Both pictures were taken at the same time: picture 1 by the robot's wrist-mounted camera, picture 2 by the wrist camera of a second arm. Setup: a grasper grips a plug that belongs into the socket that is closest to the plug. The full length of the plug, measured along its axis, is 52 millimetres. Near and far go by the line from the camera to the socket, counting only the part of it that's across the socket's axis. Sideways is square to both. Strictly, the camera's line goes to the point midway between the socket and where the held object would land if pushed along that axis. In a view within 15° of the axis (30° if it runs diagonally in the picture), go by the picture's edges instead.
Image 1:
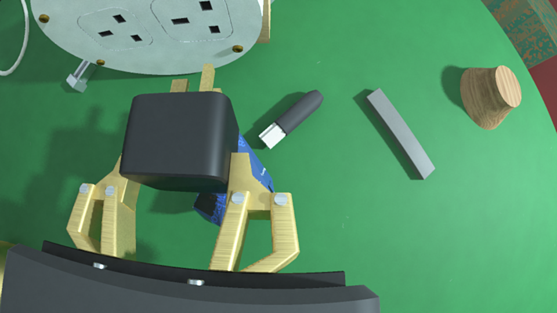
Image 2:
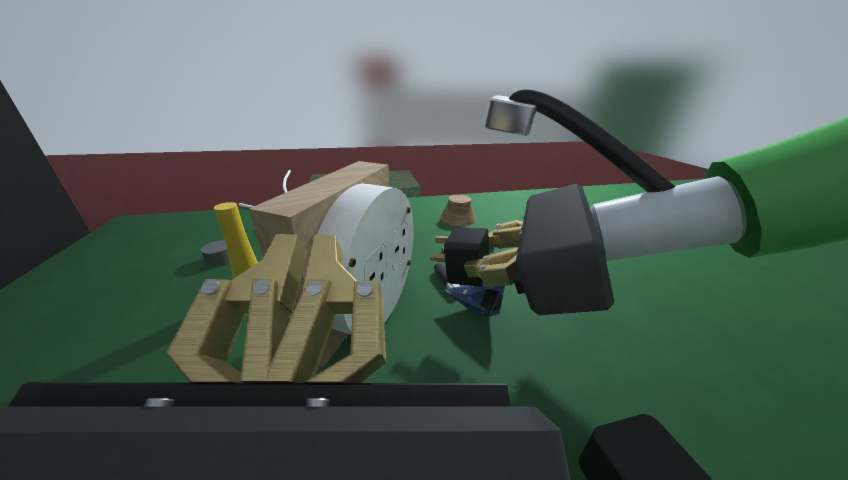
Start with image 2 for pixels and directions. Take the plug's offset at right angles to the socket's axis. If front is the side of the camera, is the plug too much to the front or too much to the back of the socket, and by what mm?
Too much to the back, 6.0 mm.
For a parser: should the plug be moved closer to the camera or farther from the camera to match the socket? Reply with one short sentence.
It should be moved closer to the camera.
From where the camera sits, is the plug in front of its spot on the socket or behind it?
behind
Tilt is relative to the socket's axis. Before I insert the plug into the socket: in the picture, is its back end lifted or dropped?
Lifted
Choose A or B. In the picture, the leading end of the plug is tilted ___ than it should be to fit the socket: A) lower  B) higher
A
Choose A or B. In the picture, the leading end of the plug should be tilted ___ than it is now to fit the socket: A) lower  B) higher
B
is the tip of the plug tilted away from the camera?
yes
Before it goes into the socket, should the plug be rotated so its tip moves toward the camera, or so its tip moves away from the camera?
It should be rotated so its tip moves toward the camera.
